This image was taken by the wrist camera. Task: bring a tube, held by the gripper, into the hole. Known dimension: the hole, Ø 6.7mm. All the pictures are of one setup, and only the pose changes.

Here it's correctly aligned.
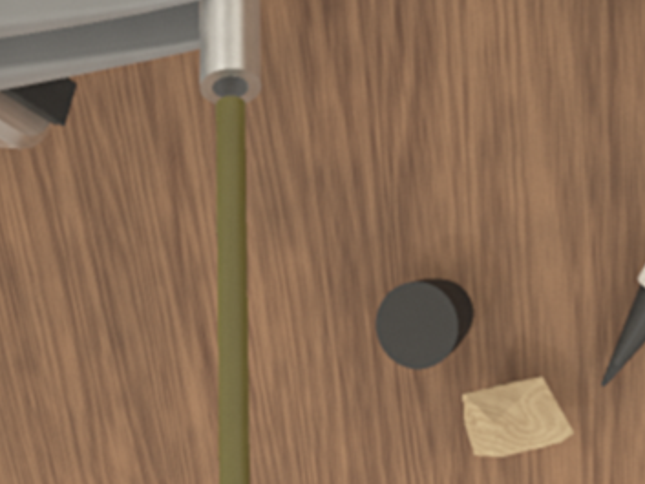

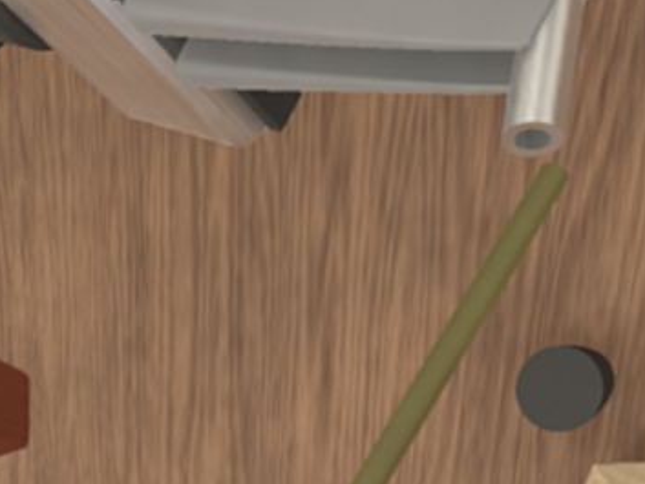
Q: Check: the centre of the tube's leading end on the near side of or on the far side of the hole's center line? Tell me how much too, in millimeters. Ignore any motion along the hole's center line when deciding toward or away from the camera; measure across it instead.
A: 7.2 mm to the near side
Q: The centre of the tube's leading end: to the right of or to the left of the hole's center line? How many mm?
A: 4.6 mm right
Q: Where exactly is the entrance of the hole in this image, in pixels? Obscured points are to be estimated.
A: (532, 139)

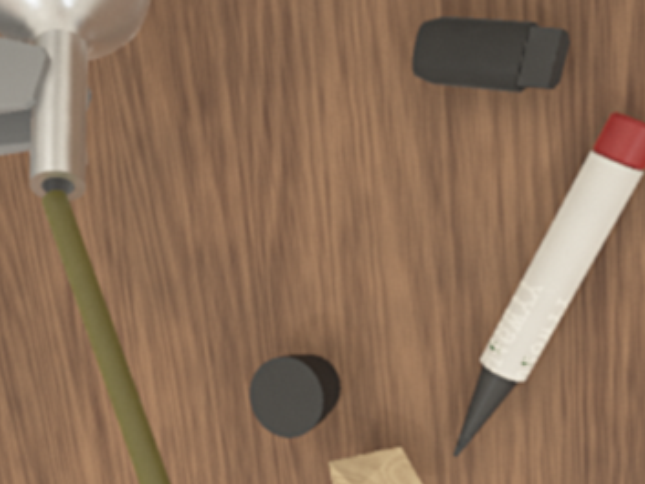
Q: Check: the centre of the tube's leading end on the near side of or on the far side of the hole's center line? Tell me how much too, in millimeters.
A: 3.0 mm to the far side
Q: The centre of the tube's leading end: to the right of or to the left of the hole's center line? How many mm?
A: 0.6 mm left
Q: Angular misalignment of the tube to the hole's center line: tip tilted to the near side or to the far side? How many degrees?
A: 11 degrees to the far side
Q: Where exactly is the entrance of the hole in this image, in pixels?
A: (57, 186)

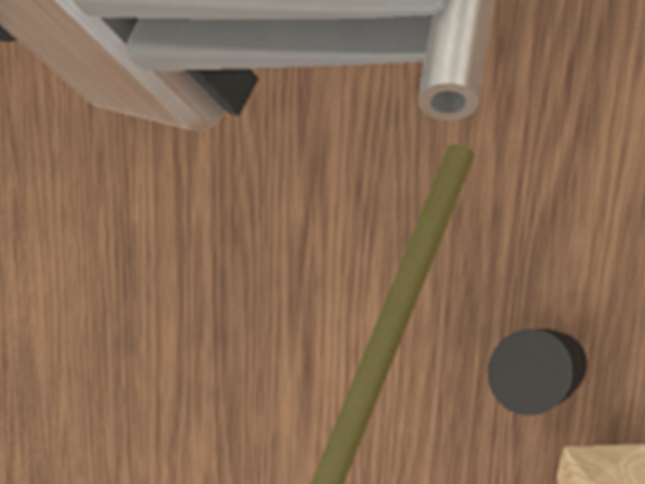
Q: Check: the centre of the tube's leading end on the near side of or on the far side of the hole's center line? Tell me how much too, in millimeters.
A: 2.6 mm to the near side
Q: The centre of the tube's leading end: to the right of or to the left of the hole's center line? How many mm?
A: 3.6 mm right
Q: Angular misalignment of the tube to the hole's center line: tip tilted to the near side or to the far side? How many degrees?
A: 3 degrees to the far side
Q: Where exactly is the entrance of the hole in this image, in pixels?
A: (448, 102)

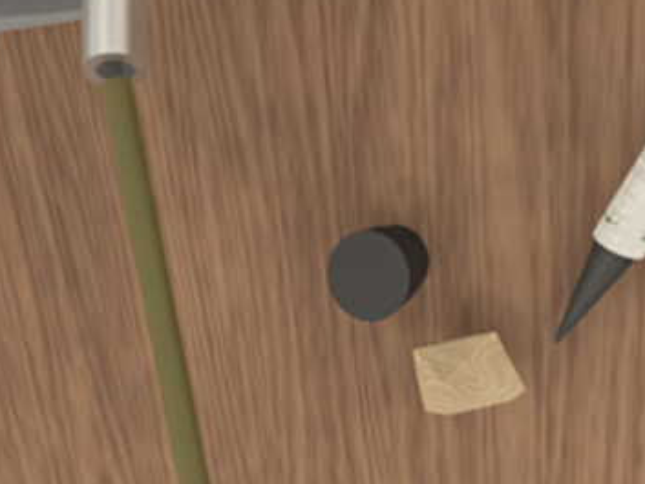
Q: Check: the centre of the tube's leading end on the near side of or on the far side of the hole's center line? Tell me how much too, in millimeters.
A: 1.3 mm to the far side
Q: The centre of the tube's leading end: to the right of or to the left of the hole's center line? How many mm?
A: 0.2 mm right
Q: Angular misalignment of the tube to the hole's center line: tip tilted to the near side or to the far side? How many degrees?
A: 1 degree to the far side
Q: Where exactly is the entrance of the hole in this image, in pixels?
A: (115, 70)
